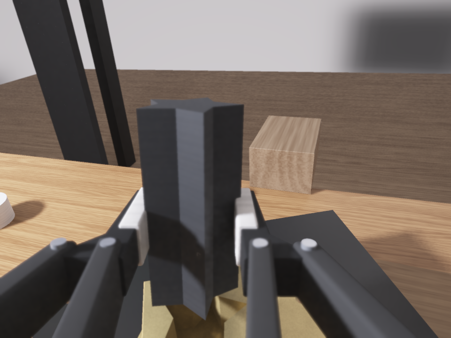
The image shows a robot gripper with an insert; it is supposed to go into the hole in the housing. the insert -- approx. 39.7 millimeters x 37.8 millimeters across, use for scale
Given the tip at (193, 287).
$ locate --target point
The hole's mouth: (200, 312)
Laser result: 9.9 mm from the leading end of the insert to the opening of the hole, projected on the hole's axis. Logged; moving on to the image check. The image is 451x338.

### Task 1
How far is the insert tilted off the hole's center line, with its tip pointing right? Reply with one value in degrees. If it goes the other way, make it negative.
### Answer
-5
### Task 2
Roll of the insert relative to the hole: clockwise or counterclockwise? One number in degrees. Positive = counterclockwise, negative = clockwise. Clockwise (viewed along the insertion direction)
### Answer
-10
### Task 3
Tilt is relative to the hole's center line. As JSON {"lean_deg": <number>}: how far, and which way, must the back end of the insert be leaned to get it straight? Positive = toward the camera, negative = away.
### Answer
{"lean_deg": 8}
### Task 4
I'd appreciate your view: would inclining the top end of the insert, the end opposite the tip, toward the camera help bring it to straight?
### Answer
Yes
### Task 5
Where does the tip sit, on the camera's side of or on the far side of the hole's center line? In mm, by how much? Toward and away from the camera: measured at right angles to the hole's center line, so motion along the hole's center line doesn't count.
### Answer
6.7 mm to the far side
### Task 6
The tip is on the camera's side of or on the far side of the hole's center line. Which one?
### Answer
far side
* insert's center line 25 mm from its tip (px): (192, 240)
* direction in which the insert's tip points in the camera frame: [-0.01, 0.94, 0.34]
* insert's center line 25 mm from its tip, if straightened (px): (187, 246)
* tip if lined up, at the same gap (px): (198, 298)
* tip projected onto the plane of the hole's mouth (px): (195, 301)
